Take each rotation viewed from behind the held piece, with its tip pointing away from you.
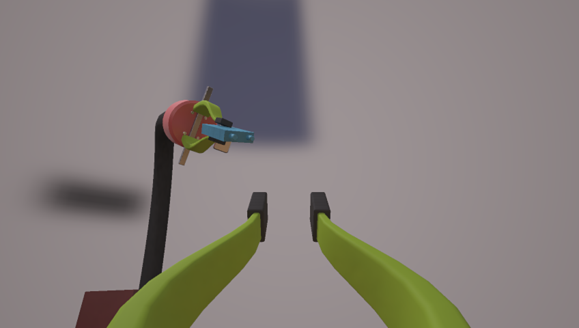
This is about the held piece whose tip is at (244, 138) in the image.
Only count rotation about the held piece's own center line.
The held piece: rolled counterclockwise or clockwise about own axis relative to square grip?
Clockwise
